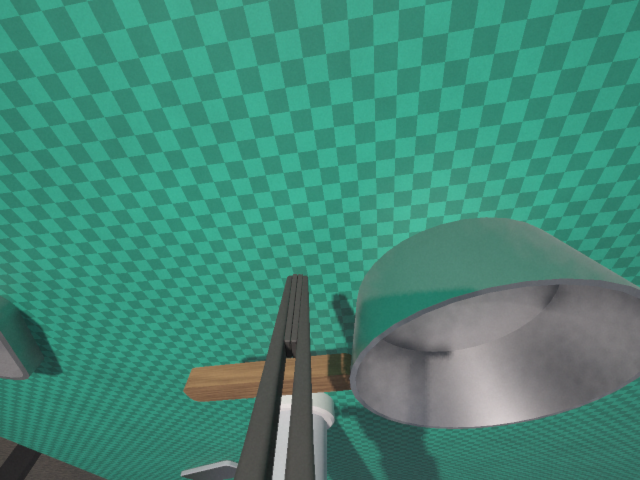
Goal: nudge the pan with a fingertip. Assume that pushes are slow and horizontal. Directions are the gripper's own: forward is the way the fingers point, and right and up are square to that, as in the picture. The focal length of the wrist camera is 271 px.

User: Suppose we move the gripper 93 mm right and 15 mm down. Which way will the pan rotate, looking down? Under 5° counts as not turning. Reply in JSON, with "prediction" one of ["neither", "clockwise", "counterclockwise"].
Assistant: {"prediction": "clockwise"}

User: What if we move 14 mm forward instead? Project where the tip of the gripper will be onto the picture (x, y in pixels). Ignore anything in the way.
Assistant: (300, 262)

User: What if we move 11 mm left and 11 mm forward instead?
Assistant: (277, 265)

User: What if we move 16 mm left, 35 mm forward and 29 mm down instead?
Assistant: (280, 272)

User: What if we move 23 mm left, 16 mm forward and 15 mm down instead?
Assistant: (259, 279)

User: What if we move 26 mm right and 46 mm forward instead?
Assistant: (348, 226)

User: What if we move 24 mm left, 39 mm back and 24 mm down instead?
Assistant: (234, 394)

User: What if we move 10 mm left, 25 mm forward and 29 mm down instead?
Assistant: (286, 284)

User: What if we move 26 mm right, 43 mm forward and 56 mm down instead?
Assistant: (342, 292)
